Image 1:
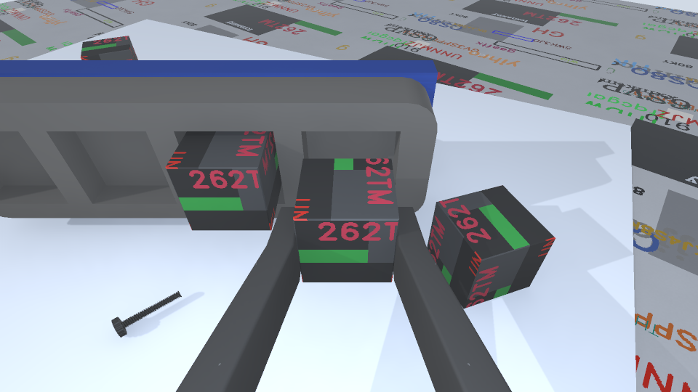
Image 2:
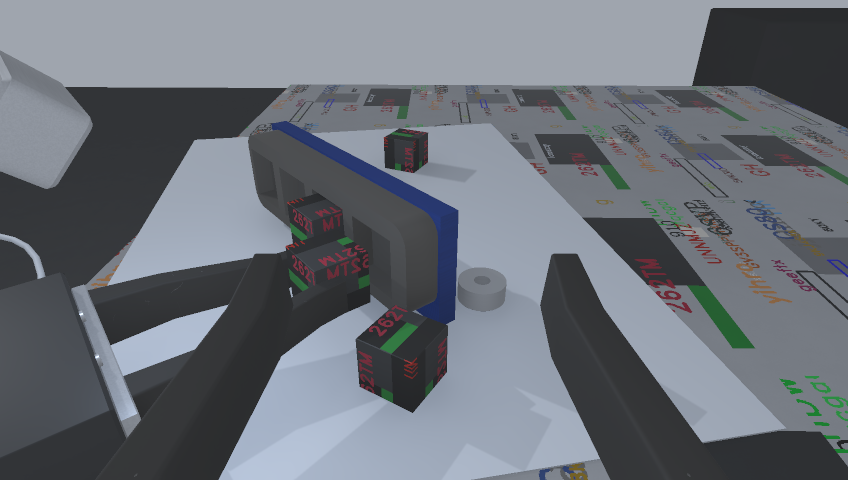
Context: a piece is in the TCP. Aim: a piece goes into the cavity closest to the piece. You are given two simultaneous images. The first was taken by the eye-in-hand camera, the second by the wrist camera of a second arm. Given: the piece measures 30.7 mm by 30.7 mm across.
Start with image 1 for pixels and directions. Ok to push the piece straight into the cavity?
Yes. It's lined up and straight, so slide it straight in.
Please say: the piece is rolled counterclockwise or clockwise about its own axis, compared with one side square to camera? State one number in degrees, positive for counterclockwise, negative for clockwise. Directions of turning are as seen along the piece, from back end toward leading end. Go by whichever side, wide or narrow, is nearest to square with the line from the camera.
1
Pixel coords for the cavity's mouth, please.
(351, 170)
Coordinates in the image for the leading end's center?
(347, 191)
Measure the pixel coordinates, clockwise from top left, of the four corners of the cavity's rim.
(301, 131), (400, 131), (393, 203), (308, 203)
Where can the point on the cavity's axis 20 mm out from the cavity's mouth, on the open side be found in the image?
(350, 205)
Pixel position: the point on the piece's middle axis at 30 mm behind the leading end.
(346, 253)
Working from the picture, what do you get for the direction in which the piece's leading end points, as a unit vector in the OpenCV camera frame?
[0.00, -0.67, 0.75]
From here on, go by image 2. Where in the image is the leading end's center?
(353, 265)
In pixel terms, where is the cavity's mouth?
(371, 257)
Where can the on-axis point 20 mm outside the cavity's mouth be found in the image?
(339, 269)
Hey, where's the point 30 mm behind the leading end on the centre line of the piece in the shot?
(302, 284)
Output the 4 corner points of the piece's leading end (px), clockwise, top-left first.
(337, 228), (368, 251), (371, 301), (341, 276)
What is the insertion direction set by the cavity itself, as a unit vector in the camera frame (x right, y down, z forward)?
[0.78, -0.31, 0.54]
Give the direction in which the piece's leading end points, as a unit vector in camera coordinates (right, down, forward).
[0.78, -0.30, 0.54]
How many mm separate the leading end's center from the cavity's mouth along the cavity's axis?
10.6 mm
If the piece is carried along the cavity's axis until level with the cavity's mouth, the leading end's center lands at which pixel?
(370, 258)
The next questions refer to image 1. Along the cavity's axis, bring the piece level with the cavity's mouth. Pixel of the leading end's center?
(347, 173)
